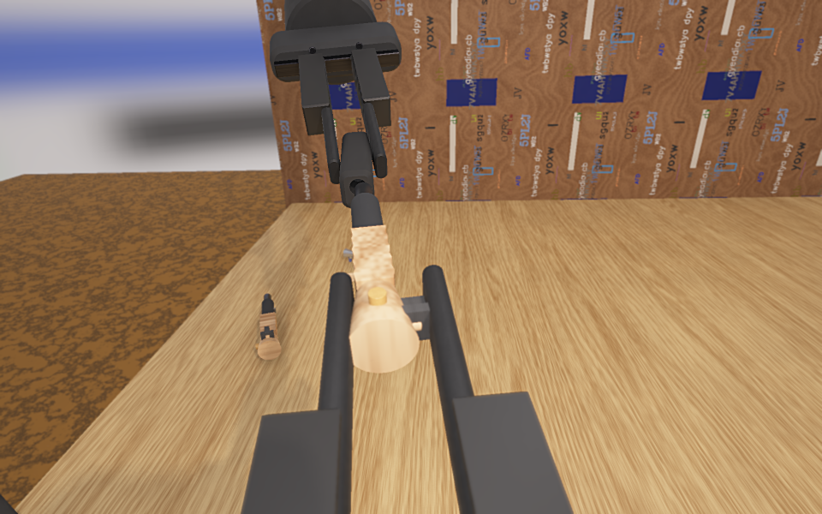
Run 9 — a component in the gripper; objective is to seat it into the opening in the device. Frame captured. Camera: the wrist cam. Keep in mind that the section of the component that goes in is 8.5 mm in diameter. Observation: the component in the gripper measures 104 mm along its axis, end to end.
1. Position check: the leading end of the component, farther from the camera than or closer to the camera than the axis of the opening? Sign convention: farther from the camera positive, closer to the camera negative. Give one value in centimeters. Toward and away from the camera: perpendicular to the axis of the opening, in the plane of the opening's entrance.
-0.57

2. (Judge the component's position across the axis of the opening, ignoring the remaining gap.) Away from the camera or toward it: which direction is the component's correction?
Away from the camera.

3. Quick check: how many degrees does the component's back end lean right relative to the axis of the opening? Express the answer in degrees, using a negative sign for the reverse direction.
2
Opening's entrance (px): (358, 186)
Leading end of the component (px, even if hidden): (363, 190)
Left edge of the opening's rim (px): (349, 187)
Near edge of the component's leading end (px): (363, 182)
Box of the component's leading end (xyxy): [354, 182, 371, 197]
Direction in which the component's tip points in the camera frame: [-0.13, -0.54, 0.83]
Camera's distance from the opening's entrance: 23.4 cm
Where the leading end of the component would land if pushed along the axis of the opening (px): (362, 176)
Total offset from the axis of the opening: 0.62 cm
